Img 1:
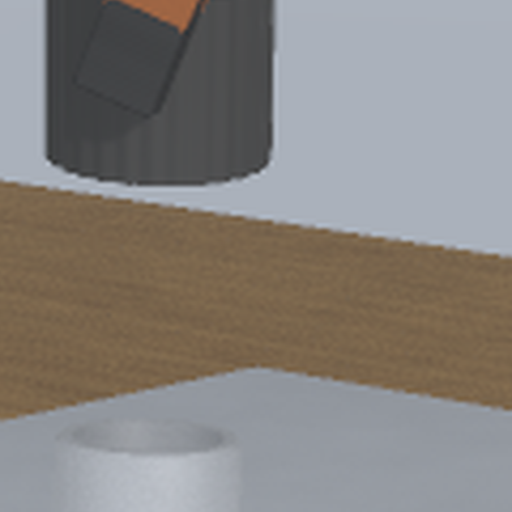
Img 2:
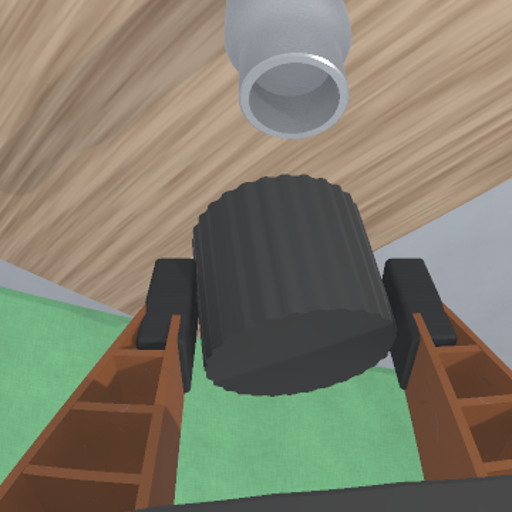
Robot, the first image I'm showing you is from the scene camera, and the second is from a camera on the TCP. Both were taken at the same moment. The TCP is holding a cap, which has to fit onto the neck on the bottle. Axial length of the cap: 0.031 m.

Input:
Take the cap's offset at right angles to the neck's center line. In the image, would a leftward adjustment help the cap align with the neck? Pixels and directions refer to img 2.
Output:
No
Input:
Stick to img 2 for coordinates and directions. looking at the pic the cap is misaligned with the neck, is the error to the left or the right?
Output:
to the left
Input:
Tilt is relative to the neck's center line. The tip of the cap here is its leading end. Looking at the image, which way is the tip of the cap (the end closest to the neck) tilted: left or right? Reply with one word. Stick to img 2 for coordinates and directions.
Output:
left
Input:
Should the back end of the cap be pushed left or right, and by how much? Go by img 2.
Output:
Left, 8°
